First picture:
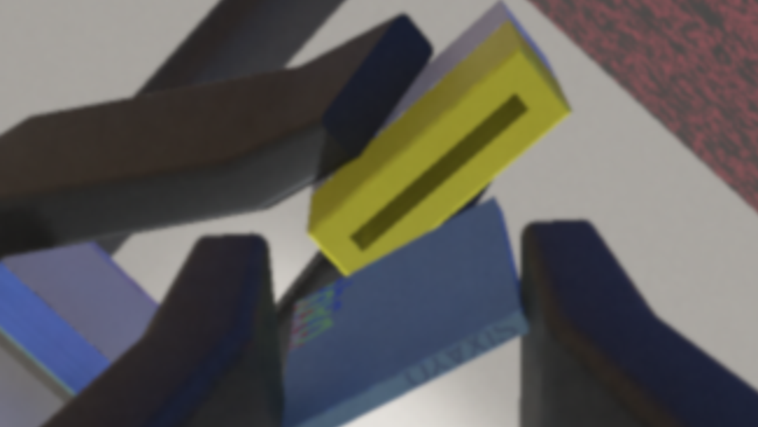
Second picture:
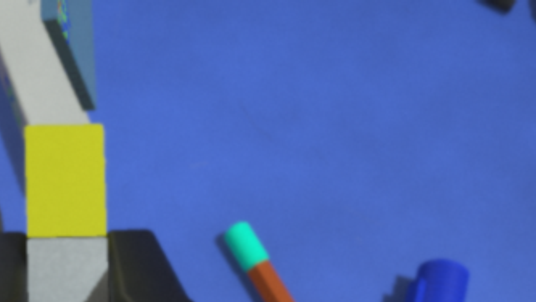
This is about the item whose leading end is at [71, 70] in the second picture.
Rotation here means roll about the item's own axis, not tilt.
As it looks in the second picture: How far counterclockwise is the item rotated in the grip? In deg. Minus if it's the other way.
-27

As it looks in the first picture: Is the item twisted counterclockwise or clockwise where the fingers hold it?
Counterclockwise

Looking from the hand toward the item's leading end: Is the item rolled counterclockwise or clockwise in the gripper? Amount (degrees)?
Counterclockwise, 27°
